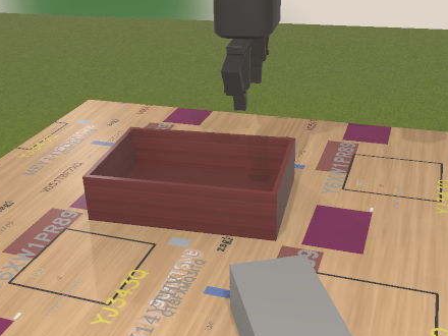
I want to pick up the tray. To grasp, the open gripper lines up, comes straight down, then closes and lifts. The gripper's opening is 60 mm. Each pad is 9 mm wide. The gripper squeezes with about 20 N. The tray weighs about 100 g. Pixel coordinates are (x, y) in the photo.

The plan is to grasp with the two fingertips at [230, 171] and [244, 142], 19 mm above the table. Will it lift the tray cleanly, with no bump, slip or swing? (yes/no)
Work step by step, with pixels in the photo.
Way in: clear.
The fingers overlap it by 20 mm from their tips.
Width at the pads: 3 mm
Once gripped, the pads press on it head-on.
Weight: about 100 g
Center of mass: [195, 184], 55 mm horizontally from the middle of where it's gripped
The pads can hold that.
Answer: yes
